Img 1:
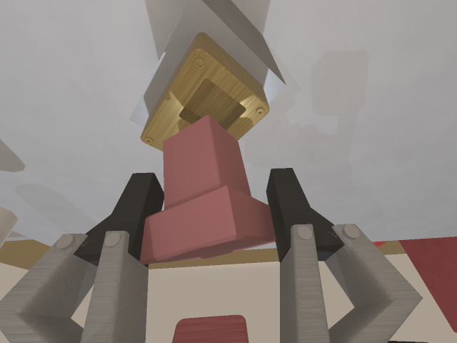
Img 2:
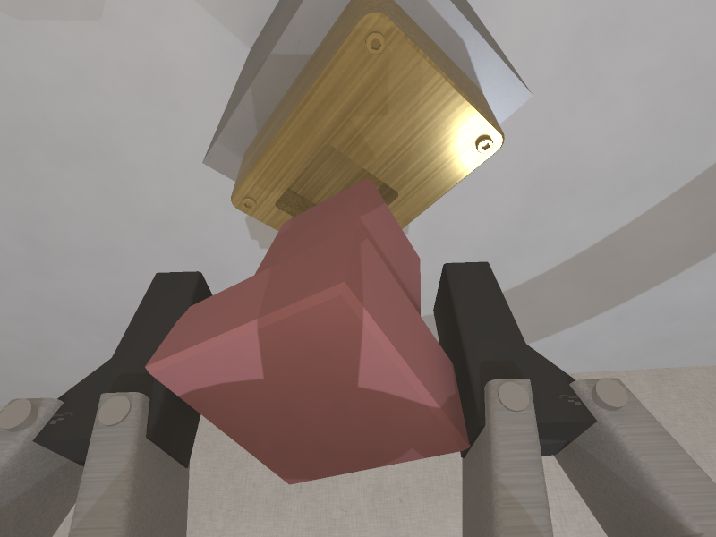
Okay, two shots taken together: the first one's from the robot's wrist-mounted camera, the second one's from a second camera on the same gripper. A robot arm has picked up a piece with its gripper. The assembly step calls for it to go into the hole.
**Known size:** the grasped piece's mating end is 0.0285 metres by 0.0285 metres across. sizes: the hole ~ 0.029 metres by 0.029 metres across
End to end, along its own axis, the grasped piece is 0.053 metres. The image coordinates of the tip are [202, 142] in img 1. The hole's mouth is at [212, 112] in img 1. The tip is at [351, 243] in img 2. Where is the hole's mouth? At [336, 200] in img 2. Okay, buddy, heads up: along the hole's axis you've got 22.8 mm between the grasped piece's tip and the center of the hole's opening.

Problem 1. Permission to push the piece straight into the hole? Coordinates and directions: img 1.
Not yet. Tilt the piece's back end 10 degrees to the left and 11 degrees toward the viewer, pivoting on its tip. Twist it 18 degrees anticlockwise, as seen from its back end. Shift the piece 4 mm to the right and 4 mm toward the viewer. Then slide it straight in.
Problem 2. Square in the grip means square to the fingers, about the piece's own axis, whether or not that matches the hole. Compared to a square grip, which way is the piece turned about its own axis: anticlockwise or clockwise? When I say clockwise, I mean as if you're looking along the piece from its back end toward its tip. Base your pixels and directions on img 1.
anticlockwise
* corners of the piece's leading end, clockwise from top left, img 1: [161, 142], [208, 114], [239, 142], [198, 163]
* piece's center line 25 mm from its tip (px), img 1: [208, 186]
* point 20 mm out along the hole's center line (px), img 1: [211, 134]
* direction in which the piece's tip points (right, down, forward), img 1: [-0.18, -0.87, 0.45]
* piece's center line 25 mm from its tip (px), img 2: [336, 303]
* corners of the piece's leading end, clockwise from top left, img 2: [279, 224], [369, 176], [422, 262], [337, 297]
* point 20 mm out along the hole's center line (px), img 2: [335, 244]
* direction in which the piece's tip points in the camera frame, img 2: [0.12, -0.58, 0.80]
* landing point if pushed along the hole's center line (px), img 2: [350, 192]
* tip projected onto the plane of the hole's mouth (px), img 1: [204, 117]
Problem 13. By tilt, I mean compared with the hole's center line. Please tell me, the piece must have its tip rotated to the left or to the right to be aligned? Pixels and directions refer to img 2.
To the left.
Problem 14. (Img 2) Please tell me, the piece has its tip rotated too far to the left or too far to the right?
Too far to the right.
